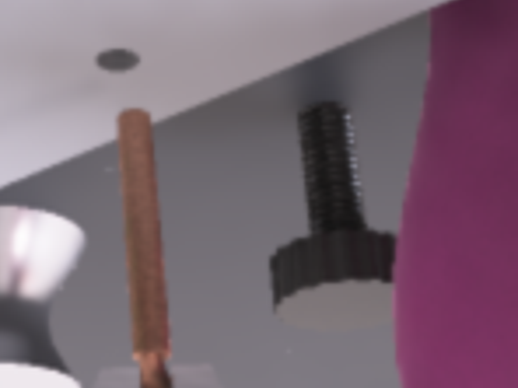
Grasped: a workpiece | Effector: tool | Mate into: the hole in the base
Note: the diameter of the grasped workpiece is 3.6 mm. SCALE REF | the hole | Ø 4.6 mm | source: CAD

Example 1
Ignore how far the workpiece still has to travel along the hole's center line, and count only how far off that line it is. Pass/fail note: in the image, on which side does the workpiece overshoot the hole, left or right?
Right
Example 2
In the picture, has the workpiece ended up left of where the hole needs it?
No
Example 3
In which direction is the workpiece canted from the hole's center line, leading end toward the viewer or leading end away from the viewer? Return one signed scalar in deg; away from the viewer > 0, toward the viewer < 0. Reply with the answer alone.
1
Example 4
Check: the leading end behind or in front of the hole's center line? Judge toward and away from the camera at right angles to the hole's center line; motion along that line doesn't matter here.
behind
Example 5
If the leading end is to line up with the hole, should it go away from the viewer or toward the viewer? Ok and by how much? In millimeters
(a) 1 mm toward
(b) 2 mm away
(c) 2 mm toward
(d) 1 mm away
c
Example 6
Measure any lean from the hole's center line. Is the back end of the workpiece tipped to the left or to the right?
right
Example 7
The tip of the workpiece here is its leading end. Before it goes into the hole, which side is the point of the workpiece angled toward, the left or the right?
It's angled toward the left.
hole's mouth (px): [117, 60]
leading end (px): [133, 114]
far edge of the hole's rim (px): [117, 71]
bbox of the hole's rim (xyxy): [95, 48, 139, 71]
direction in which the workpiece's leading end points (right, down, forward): [-0.08, -0.83, 0.54]
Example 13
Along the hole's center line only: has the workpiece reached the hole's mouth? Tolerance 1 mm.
no
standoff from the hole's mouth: 5 mm
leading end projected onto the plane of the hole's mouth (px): [132, 70]
